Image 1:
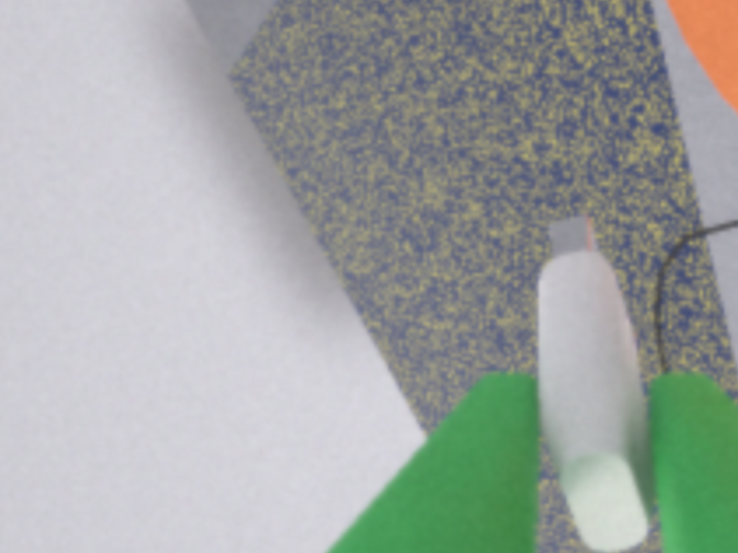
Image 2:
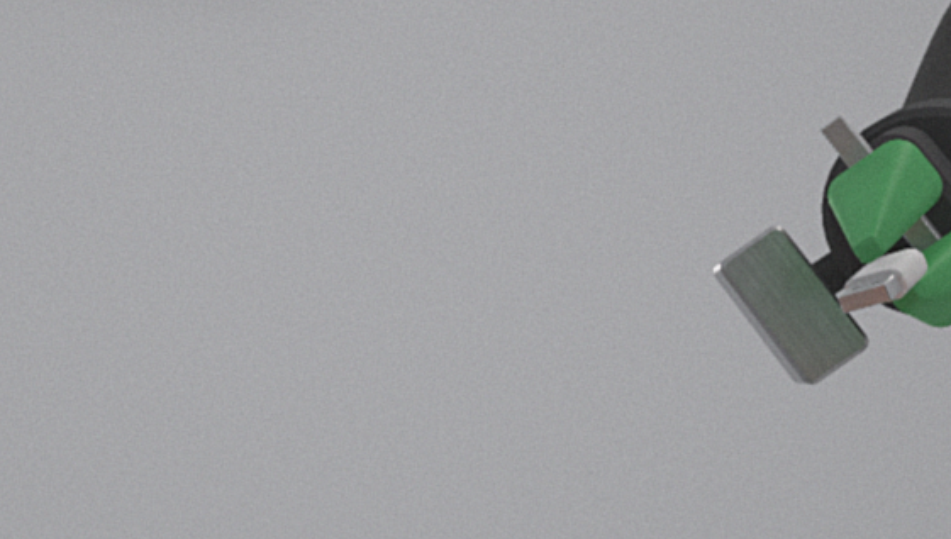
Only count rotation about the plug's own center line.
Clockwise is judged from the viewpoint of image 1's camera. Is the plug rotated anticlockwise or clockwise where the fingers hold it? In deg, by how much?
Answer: anticlockwise, 17 degrees
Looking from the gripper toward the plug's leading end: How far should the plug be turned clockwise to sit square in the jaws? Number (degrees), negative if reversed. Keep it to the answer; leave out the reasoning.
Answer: 17
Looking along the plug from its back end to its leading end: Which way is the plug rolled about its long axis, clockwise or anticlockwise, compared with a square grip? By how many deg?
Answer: anticlockwise, 17 degrees
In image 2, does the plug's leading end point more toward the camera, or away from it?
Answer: toward
